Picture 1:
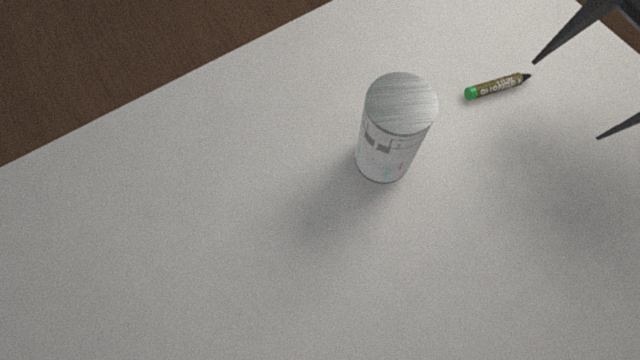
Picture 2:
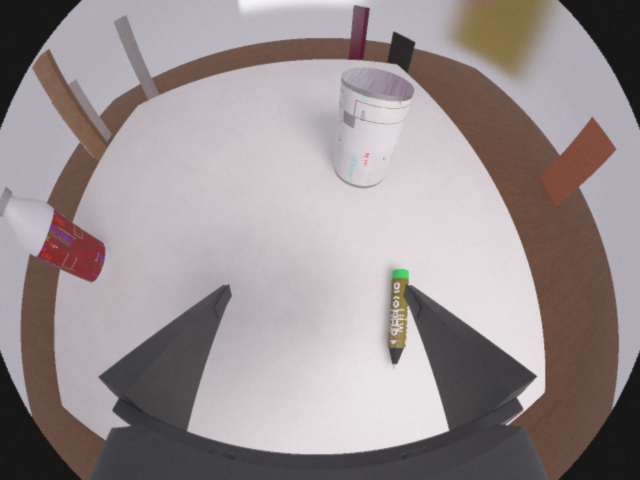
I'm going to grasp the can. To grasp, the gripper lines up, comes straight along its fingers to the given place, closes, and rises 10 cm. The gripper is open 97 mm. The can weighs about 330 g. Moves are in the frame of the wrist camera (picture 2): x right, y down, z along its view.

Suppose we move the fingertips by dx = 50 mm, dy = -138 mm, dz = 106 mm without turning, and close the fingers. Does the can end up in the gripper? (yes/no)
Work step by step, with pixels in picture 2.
Open fingertips: (320, 140) and (403, 145)
Their height above the table: 43 mm
Way in: clear.
The fingers overlap it by 53 mm from their tips.
Width at the pads: 65 mm
Once gripped, the pads press on it head-on.
Weight: about 330 g
Center of mass: (368, 130)
The pads can hold that.
Answer: yes

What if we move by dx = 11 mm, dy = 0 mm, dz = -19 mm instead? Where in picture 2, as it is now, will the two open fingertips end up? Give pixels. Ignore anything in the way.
(235, 300) and (436, 296)

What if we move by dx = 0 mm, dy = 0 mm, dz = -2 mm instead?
(229, 290) and (405, 290)

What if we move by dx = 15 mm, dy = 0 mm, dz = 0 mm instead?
(256, 291) and (427, 288)

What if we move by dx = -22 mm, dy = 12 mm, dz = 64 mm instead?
(237, 285) and (349, 287)
